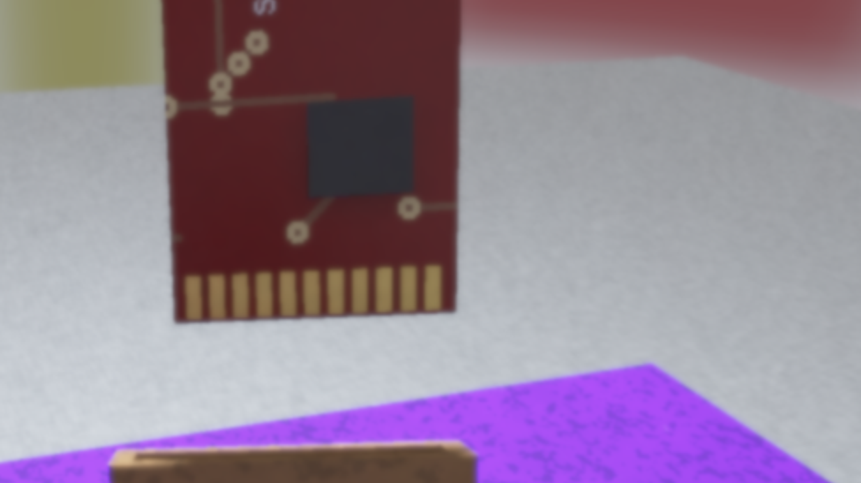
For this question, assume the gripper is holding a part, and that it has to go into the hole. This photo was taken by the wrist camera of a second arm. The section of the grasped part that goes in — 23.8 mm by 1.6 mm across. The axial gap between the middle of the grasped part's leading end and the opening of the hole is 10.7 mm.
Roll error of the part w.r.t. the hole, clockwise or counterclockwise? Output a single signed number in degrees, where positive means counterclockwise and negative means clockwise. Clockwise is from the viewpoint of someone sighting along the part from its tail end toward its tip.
-0.9

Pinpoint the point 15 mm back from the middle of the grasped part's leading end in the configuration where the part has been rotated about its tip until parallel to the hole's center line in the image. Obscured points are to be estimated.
[310, 136]

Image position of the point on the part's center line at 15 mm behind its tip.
[310, 136]

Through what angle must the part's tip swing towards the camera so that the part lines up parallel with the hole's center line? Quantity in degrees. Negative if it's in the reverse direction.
0.0

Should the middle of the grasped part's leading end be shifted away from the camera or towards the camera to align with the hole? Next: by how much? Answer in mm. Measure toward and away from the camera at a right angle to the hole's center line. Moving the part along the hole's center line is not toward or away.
5 mm towards

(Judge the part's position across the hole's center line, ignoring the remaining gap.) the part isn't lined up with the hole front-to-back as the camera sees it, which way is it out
back, away from the camera

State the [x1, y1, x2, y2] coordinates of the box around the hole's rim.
[132, 444, 450, 460]

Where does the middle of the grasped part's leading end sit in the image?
[312, 318]

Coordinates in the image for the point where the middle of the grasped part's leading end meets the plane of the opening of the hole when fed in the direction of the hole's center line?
[314, 441]

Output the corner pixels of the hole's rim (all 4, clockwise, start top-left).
[136, 453], [441, 444], [450, 452], [132, 460]

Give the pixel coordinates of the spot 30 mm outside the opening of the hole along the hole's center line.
[281, 73]
